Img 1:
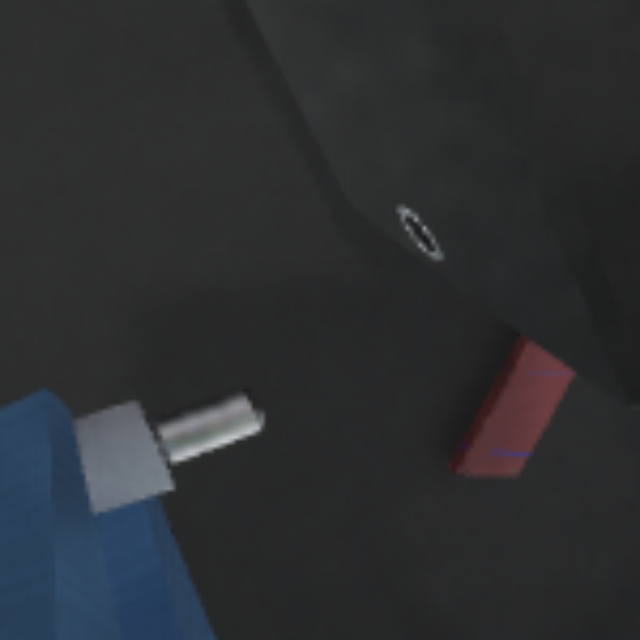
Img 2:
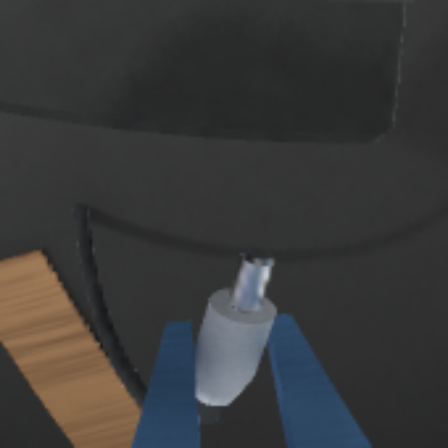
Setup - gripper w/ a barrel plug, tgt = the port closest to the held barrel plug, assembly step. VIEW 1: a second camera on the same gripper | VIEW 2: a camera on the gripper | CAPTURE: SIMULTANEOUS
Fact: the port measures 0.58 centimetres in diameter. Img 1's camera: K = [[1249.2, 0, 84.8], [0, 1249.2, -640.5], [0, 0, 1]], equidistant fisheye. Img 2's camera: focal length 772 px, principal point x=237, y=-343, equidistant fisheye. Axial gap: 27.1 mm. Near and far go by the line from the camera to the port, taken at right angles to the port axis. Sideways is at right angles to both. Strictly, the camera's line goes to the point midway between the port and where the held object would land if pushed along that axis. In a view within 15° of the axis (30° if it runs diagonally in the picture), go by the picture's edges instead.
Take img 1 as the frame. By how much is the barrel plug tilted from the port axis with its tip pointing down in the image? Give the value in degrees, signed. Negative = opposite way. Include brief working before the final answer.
Tip at x=258, y=405
10 mm back along its center line: x=165, y=440
If it were straight, that would be at x=172, y=453
The difference has a component of 15.4 px up in the image
At about 9.09 px/mm, that's 15.4 / 9.09 = 1.7 mm
Its rear end leans asin(1.7 / 10) = 10° that way, so its tip points down in the image
So: 10
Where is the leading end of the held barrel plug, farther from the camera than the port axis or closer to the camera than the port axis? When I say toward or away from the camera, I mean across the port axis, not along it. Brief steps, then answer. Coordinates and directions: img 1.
Img 1: tip at x=258, y=405, port at x=420, y=233
Img 2: tip at x=260, y=253, port at x=280, y=80
Let g be the gap along the axis, d the offset away from img 1's camera, and s the offset downward in img 1
s ≈ 6.8 mm
In img 1 it looks 23.9 mm out along the axis: 0.98 g + 0.22 d = 23.9
In img 2 it looks -0.3 mm across the axis (right is positive): 0.52 d + 0.85 s = -0.3
Solving: g = 27.0 mm, d = -11.7 mm
So: Closer
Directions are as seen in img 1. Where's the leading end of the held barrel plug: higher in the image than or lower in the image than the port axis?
Lower
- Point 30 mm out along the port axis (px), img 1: x=197, y=373
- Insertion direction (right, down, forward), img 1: [0.87, -0.37, 0.33]
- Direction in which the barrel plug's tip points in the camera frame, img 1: [0.94, -0.26, 0.22]
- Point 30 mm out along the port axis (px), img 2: x=263, y=237
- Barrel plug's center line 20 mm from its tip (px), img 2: x=230, y=345
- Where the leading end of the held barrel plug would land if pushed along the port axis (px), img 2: x=276, y=98
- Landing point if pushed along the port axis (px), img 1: x=474, y=263
